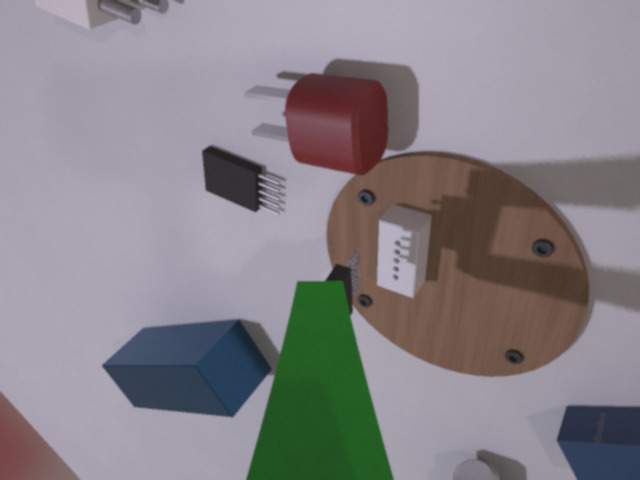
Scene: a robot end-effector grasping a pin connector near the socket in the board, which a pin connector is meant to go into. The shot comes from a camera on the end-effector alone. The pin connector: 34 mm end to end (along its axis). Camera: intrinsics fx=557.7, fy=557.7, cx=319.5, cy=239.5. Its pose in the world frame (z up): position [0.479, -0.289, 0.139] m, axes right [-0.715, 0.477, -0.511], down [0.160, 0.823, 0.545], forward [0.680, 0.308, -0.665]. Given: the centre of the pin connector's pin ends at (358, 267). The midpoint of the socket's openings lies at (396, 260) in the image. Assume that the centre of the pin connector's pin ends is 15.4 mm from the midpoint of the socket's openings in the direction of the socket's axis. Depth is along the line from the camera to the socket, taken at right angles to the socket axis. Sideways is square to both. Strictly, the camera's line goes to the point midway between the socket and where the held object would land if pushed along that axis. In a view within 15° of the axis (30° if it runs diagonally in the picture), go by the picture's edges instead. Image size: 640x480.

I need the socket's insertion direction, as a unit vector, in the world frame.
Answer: [0.00, 0.00, -1.00]

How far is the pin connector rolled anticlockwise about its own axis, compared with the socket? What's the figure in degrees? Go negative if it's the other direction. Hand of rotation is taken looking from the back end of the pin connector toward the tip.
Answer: -1

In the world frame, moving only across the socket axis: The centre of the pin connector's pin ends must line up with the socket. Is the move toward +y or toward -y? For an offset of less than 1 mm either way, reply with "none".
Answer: +y

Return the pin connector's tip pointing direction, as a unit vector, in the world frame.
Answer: [0.00, -0.10, -0.99]

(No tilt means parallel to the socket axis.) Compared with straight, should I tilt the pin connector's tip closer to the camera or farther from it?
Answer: Farther from the camera.

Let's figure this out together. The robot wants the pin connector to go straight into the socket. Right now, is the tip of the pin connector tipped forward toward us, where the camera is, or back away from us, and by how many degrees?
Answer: Forward toward us, 3 degrees.

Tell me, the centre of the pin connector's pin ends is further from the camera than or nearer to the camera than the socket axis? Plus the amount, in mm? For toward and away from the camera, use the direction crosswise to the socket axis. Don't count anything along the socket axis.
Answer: Nearer, 3.8 mm

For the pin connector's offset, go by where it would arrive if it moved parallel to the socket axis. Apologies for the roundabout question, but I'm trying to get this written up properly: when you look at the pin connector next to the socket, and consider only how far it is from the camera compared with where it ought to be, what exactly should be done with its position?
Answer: Move it farther from the camera

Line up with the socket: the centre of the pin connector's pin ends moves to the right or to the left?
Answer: Right

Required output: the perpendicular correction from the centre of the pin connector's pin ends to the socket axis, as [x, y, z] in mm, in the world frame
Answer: [-1.1, 8.7, 0.0]

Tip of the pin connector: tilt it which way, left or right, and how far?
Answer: 5° to the right

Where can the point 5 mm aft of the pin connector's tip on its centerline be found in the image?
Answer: (351, 278)

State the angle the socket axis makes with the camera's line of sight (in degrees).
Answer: 45 degrees

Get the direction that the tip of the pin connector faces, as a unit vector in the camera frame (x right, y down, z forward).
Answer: [0.46, -0.63, 0.63]

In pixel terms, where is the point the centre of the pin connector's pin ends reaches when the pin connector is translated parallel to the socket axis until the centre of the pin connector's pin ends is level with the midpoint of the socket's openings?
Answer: (381, 238)
